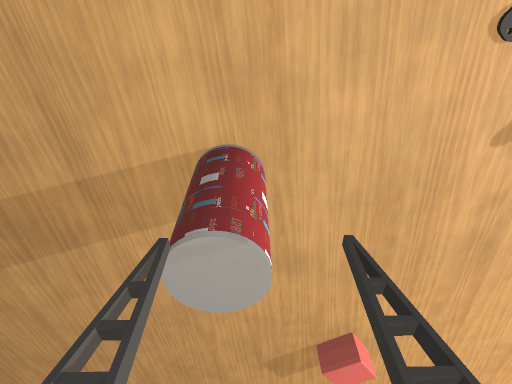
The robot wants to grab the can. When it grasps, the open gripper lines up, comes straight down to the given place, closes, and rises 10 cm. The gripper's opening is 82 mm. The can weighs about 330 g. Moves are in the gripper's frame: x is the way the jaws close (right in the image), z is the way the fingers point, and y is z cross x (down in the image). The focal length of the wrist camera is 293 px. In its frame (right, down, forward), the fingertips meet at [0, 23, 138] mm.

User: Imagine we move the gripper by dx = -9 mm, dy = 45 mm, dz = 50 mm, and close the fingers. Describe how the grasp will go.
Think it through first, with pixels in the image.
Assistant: Open fingertips: [184, 241] and [301, 239]
Their height above the table: 87 mm
Way in: a finger hits the can at [165, 278].
Answer: A finger hits the can on the way in.

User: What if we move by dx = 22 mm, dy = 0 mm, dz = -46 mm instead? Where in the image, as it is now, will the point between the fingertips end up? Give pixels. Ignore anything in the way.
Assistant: [320, 333]

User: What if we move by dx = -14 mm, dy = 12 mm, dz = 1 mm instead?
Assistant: [228, 259]

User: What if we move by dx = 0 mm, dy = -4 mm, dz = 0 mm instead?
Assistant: [256, 235]

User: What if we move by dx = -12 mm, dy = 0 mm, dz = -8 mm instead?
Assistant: [229, 253]

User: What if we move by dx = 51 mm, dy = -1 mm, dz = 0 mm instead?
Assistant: [364, 238]

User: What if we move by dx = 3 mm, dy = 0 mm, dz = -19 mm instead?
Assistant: [264, 271]

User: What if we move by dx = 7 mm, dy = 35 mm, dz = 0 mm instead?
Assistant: [269, 290]

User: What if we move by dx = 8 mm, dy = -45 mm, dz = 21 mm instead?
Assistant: [271, 134]
